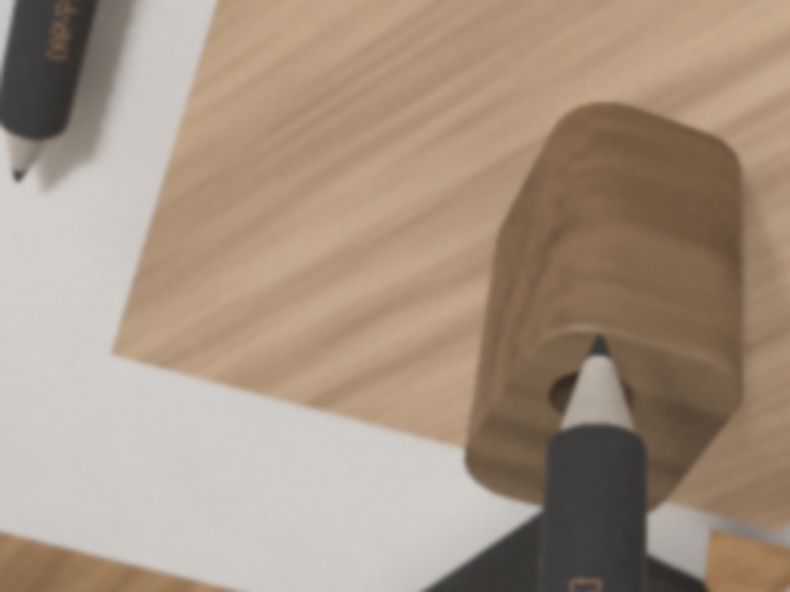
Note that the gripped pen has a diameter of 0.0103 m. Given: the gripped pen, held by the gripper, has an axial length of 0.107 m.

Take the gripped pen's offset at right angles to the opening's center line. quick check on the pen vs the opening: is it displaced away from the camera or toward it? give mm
toward the camera, 25.7 mm
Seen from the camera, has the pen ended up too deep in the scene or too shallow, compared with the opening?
Too shallow
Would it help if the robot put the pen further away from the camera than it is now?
Yes
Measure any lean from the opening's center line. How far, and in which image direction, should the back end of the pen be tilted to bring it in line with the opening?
2° to the left
